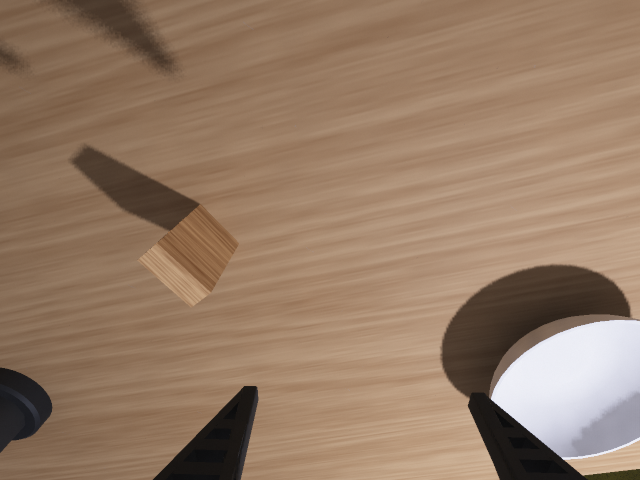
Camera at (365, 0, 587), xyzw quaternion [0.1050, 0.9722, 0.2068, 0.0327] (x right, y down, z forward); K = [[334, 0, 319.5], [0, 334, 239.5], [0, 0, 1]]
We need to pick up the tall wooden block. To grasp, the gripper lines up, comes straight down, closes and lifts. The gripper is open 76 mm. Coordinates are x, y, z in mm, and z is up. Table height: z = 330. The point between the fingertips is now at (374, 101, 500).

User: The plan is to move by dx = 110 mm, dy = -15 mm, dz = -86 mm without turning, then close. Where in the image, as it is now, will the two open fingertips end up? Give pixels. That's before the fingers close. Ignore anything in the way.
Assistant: (106, 285) and (229, 288)

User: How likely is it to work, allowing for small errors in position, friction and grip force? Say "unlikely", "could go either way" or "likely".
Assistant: unlikely

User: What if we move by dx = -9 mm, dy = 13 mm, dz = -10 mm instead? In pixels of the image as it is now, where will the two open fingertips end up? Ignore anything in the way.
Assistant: (294, 393) and (484, 398)

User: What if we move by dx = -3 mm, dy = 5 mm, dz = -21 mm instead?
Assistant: (277, 359) and (456, 364)

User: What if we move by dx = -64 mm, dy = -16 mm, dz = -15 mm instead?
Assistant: (421, 303) and (632, 308)

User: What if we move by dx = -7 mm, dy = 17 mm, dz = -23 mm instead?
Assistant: (293, 375) and (465, 380)
